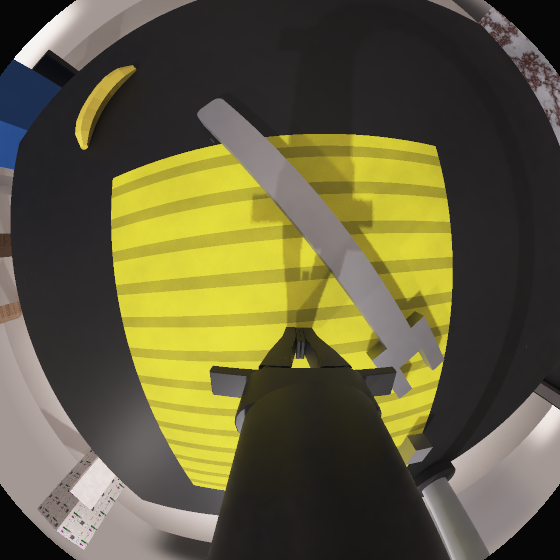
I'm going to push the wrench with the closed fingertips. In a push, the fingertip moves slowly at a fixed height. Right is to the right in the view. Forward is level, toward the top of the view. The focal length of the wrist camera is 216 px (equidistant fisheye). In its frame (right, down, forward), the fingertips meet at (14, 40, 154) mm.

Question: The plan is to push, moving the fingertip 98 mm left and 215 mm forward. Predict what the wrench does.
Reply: It slides along with almost no turn.

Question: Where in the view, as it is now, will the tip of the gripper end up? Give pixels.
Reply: (188, 91)
